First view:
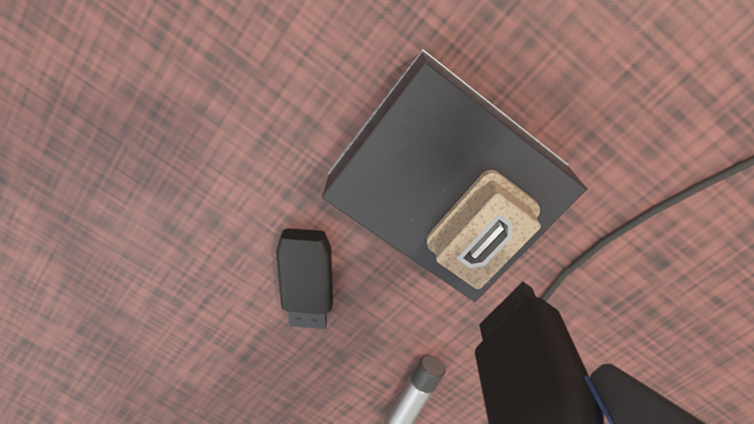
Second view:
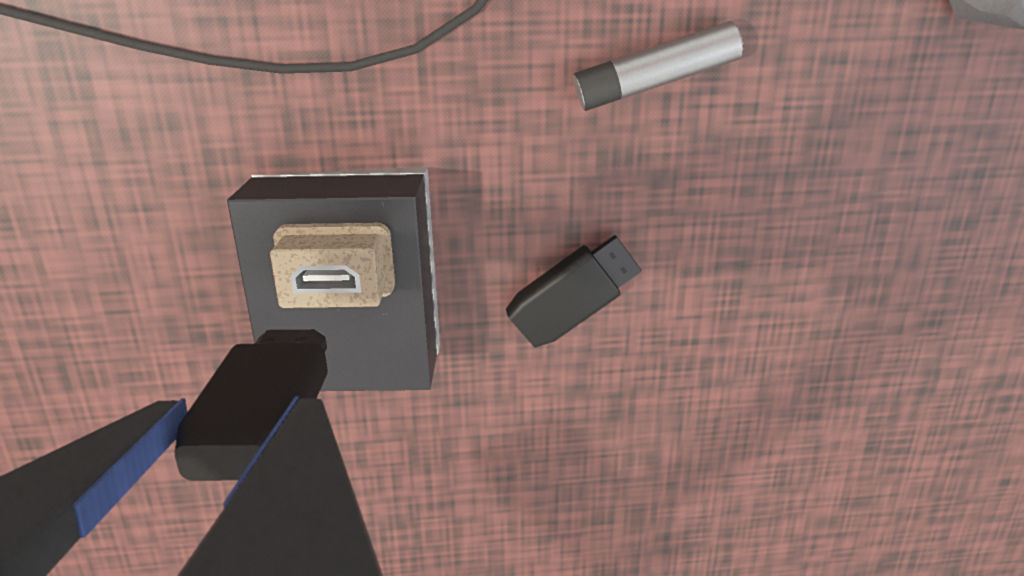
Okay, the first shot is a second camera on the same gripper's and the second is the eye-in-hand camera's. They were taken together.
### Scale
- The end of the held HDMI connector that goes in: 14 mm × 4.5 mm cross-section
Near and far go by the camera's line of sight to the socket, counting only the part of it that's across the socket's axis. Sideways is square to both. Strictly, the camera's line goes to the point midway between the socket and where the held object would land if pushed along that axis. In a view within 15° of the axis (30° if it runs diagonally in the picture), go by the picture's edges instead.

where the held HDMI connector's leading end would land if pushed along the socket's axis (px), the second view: (325, 279)
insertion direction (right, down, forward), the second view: [0.01, -0.43, 0.90]
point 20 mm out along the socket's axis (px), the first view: (500, 284)

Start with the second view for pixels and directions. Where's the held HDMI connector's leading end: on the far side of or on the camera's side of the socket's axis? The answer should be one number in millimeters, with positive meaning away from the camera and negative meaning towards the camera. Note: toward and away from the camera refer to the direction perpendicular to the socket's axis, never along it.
-0.1
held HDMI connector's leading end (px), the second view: (292, 338)
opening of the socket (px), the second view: (325, 279)
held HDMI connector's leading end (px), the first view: (508, 307)
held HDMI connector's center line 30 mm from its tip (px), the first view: (540, 410)
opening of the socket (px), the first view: (487, 244)
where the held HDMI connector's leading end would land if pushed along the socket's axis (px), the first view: (487, 244)
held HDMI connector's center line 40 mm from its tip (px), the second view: (223, 462)
